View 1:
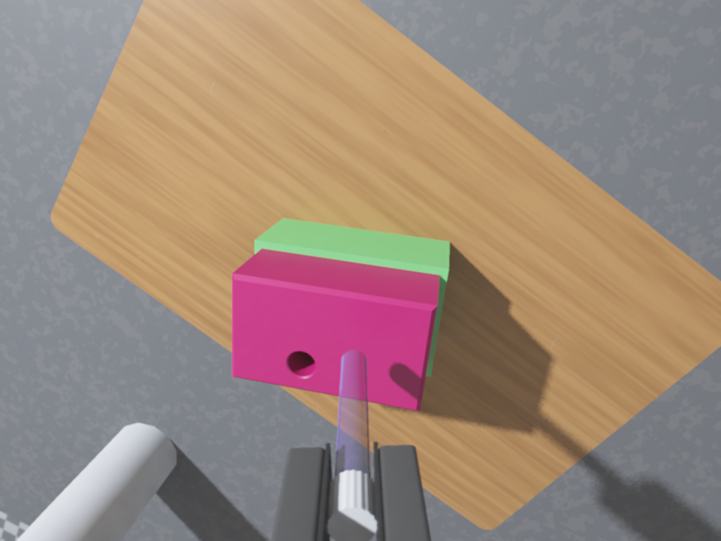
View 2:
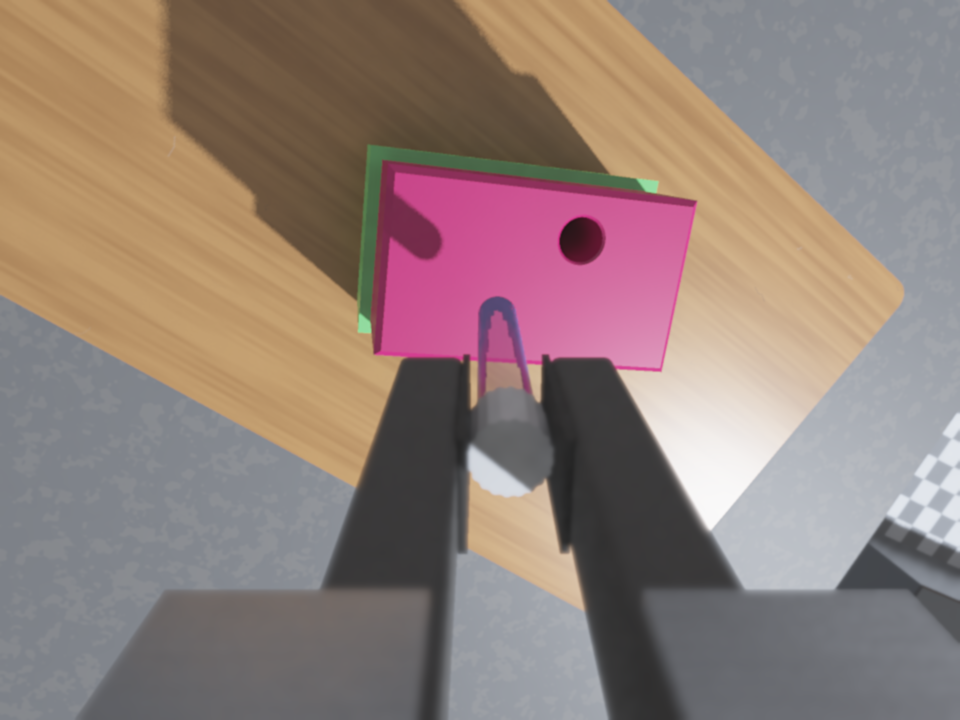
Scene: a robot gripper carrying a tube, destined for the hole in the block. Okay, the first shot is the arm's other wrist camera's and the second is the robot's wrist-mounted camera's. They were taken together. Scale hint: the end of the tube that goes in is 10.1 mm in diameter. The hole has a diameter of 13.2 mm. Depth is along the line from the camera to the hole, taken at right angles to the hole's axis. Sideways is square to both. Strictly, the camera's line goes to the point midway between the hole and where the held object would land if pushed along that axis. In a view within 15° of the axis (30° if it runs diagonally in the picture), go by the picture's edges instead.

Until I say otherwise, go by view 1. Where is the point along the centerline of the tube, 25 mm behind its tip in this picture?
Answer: (353, 395)
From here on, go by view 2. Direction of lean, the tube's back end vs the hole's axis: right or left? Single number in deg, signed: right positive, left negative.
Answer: -10
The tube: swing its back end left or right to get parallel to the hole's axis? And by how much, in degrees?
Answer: 10 degrees right
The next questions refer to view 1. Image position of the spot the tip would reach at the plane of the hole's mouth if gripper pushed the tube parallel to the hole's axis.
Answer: (362, 337)
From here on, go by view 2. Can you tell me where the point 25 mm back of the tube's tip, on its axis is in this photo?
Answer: (499, 342)
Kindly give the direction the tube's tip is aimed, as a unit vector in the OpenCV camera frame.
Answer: [0.00, -0.32, 0.95]
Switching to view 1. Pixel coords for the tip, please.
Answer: (353, 359)
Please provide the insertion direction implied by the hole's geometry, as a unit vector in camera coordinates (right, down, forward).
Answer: [0.17, -0.34, 0.93]
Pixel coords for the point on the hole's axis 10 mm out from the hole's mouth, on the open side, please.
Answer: (294, 376)
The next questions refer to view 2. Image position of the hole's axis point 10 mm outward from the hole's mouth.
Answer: (593, 245)
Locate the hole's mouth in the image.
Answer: (581, 240)
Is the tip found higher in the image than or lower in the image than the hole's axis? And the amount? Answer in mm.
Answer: 15.7 mm lower
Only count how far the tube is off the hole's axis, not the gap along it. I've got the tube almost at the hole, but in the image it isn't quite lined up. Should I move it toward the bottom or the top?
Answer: top
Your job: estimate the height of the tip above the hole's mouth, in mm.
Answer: 19.0
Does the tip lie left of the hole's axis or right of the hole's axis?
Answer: Left
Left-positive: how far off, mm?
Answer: 28.7 mm
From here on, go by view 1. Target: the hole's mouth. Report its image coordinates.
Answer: (301, 364)
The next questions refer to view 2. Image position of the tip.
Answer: (497, 313)
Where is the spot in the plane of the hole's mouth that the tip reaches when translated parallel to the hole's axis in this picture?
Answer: (483, 297)
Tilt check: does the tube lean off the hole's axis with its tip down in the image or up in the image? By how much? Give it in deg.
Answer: 0 degrees
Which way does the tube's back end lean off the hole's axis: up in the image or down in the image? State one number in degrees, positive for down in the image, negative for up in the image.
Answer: 0
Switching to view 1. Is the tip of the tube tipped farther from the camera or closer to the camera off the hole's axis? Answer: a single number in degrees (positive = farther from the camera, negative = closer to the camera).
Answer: 5
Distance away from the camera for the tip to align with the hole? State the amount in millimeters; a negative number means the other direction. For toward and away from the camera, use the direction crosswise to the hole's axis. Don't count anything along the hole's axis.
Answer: 26.2
